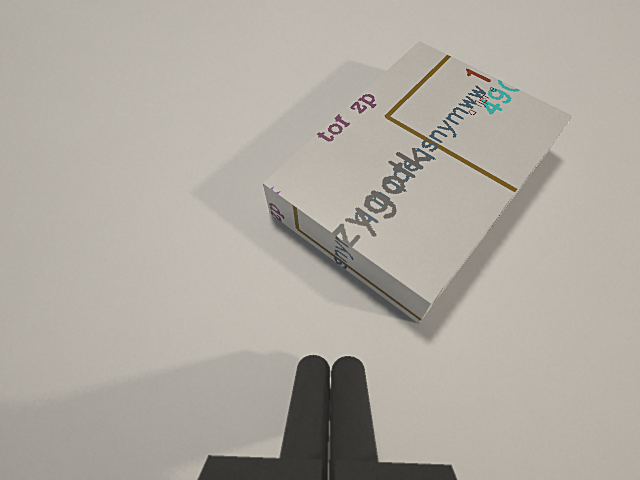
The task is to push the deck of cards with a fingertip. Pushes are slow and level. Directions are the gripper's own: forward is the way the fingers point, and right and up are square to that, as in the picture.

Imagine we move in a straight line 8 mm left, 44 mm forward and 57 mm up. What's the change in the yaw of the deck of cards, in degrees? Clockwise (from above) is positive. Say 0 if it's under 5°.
30
